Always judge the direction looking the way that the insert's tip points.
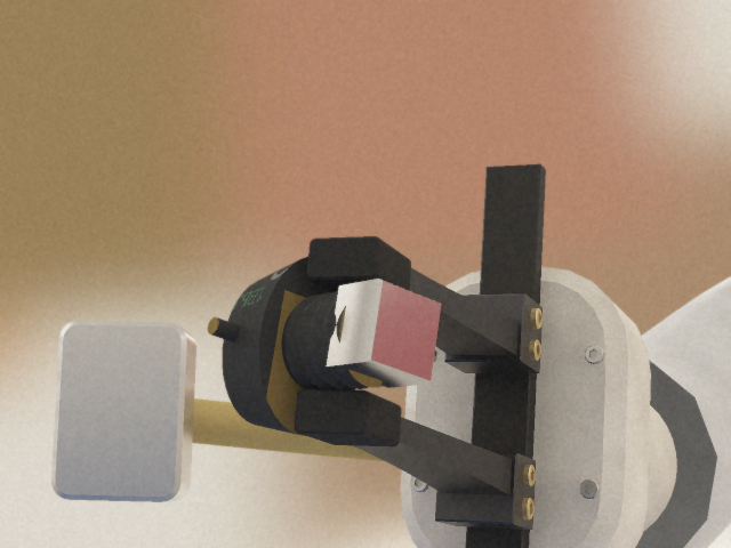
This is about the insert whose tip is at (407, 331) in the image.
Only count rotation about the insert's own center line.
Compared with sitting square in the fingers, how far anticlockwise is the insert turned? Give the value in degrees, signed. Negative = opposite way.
6
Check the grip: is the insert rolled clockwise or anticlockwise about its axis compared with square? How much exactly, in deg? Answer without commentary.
anticlockwise, 6°
